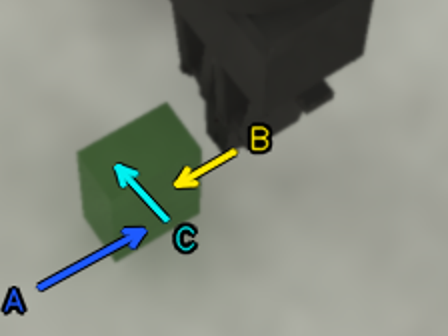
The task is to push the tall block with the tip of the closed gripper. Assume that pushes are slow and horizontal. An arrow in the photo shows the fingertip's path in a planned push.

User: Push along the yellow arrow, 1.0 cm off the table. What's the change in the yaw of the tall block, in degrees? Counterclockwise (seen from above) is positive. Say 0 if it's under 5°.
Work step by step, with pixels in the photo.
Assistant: The push goes from [233, 152] to [177, 184].
In the photo, it goes mostly left.
The center of mass is at [140, 183]. Projected to the push's height, it's at [141, 205].
The push's line passes through the center of mass.
Pushing left, through the center of mass, slides it with almost no turn.
Answer: 0
